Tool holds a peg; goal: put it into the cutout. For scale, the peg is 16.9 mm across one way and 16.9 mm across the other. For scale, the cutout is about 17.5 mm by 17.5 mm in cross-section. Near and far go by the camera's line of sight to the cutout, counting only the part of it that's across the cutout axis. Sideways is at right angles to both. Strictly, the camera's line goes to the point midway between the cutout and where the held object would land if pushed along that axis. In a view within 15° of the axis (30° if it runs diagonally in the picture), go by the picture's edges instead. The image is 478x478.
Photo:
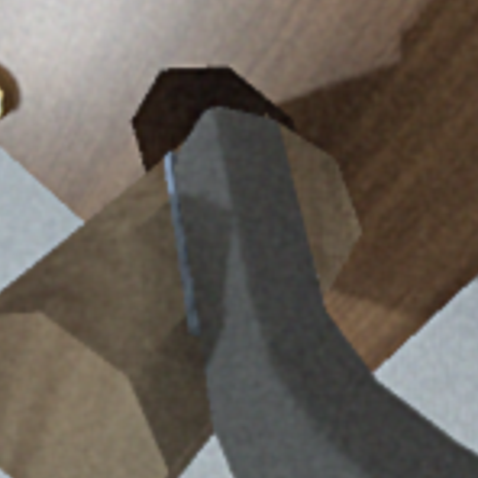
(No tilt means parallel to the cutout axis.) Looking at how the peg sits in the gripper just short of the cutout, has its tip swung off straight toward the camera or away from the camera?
Its tip has swung 1.7° away from the camera.
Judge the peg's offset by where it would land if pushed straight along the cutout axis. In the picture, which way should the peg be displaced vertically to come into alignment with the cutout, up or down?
Up
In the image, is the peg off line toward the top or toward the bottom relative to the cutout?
Toward the bottom
